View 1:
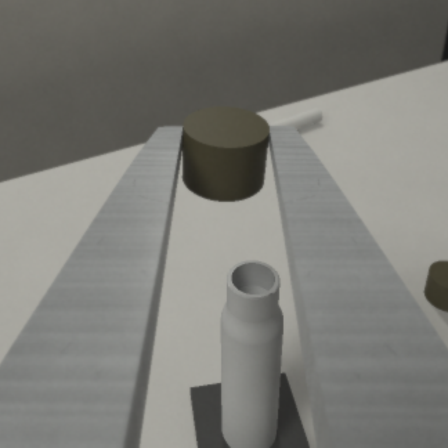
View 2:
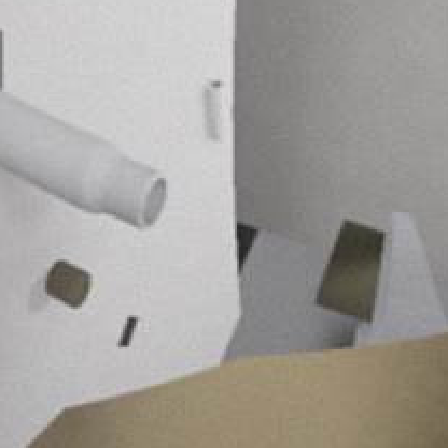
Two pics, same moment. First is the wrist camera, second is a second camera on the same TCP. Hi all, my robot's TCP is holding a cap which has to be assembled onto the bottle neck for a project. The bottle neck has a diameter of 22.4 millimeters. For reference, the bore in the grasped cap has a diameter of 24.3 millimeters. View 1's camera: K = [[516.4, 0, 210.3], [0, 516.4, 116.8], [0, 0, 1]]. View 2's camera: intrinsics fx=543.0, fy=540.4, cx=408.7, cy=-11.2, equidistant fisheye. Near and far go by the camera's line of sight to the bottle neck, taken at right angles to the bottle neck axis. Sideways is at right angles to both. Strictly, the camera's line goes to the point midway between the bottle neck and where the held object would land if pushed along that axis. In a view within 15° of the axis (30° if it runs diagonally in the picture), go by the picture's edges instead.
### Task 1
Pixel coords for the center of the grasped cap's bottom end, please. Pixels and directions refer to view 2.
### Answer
[329, 261]
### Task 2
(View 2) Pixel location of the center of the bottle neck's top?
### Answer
[154, 201]
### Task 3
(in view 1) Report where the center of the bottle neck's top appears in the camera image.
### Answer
[253, 278]
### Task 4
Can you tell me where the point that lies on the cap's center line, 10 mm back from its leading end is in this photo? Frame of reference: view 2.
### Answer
[363, 272]
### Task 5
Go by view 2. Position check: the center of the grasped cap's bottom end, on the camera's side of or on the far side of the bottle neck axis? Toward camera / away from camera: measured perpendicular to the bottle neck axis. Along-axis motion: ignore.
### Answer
camera's side
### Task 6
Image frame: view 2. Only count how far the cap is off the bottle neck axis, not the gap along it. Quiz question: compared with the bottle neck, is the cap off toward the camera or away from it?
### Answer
Toward it
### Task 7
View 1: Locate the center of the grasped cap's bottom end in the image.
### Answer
[223, 177]
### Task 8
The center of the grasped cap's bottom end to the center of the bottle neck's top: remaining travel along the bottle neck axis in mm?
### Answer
64.5 mm
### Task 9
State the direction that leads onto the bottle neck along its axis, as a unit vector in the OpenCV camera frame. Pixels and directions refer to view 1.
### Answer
[0.02, 0.89, 0.45]
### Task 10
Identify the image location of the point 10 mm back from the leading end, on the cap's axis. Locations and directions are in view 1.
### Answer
[224, 151]
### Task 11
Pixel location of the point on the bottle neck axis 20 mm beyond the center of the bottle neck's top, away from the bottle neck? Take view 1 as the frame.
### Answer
[254, 240]
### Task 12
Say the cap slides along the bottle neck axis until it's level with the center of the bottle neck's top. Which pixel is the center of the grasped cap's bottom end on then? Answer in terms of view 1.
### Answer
[224, 319]
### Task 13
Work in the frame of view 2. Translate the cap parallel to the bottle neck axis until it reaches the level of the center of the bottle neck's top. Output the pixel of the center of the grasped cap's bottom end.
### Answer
[128, 189]
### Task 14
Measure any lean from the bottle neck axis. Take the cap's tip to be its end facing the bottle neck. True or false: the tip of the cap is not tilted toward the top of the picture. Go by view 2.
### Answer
False
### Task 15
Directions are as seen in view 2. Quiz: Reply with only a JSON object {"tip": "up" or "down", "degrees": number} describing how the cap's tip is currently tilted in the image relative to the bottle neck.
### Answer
{"tip": "up", "degrees": 3}
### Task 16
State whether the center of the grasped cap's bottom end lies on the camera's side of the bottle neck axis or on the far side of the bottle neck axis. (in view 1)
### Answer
camera's side
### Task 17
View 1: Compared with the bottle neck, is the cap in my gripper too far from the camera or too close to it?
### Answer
It's too close to the camera.
